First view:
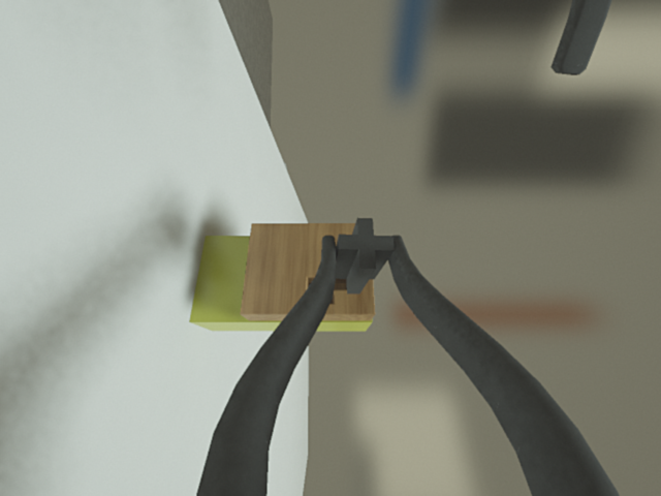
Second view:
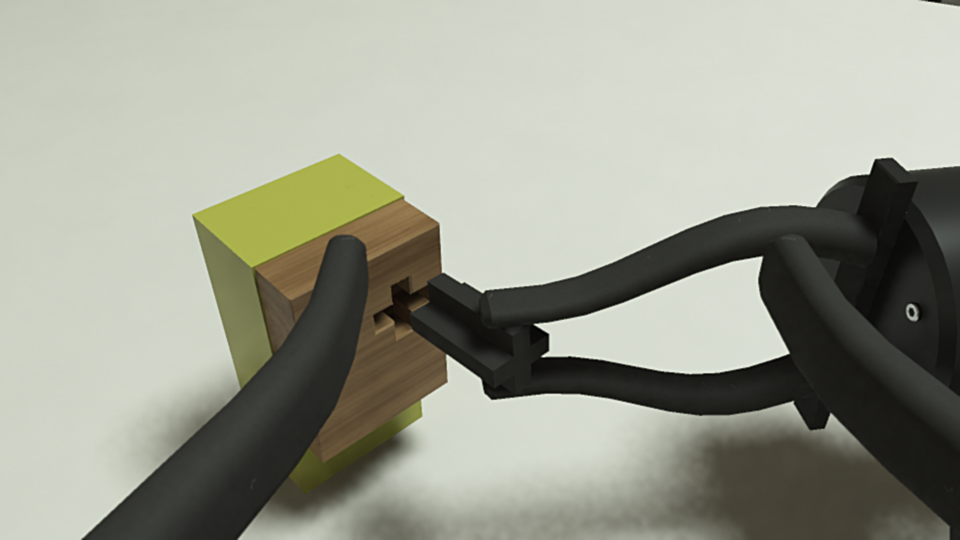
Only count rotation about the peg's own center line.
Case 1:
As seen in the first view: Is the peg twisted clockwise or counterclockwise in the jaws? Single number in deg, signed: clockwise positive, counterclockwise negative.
0
